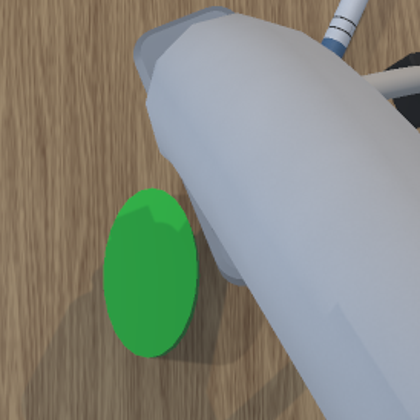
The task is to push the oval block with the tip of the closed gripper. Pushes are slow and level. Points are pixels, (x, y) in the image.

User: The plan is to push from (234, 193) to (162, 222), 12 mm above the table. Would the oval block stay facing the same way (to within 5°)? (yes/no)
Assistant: no

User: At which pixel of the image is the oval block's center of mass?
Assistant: (152, 273)
